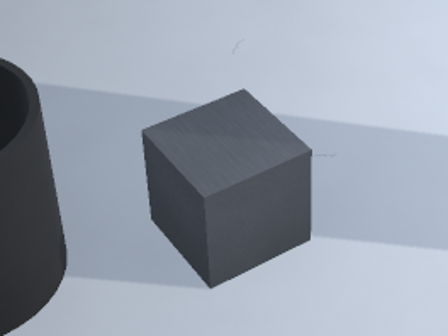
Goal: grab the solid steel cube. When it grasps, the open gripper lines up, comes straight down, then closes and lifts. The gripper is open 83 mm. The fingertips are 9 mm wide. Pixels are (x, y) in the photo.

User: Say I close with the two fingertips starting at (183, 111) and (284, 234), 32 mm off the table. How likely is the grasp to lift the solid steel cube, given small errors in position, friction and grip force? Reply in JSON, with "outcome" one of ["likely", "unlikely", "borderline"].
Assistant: {"outcome": "likely"}
